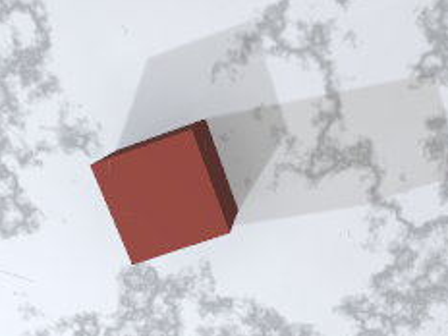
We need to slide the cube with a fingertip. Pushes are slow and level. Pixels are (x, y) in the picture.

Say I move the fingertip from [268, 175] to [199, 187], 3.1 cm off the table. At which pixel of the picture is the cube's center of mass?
[170, 189]

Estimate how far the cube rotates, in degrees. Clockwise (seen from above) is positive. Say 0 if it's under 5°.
0
